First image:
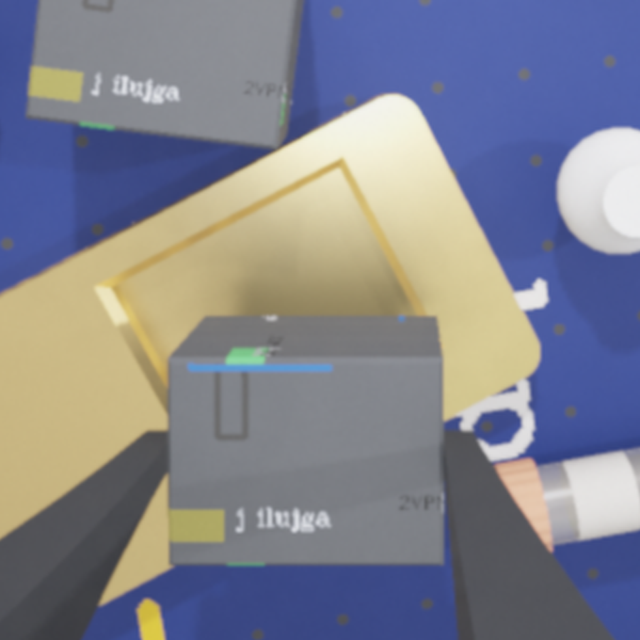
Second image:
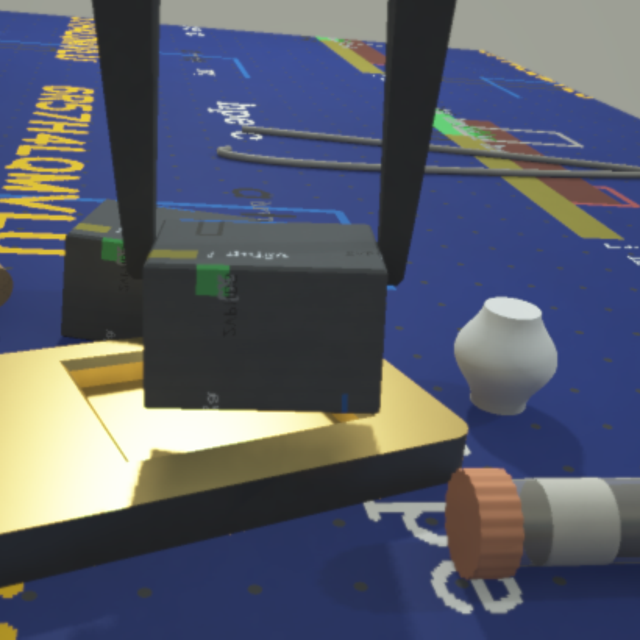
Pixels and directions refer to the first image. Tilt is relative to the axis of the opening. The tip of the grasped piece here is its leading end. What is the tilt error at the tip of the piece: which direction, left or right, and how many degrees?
Right, 4°
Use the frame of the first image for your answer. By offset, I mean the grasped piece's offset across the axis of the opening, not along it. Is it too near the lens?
No
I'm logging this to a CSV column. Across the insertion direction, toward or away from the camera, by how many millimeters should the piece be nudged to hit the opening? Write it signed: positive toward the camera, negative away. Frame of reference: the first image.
11.1
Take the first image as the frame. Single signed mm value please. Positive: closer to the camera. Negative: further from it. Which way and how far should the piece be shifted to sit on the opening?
11.1
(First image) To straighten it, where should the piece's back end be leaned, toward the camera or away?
It should be leaned away from the camera.
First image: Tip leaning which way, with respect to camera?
Away from the camera.
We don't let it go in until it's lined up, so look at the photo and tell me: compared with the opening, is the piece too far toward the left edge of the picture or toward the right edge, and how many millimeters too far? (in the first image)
Toward the right edge, 11.3 mm
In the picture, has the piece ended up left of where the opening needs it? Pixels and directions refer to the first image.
No
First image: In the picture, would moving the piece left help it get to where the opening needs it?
Yes
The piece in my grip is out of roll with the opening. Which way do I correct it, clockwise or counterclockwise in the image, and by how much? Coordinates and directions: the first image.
Counterclockwise, by 28°.
